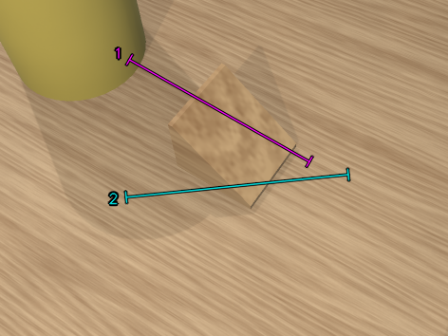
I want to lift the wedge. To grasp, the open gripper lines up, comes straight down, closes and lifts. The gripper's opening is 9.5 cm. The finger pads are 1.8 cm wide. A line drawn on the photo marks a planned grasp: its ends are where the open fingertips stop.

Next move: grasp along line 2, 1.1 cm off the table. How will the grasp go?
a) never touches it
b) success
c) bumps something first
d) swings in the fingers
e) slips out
e
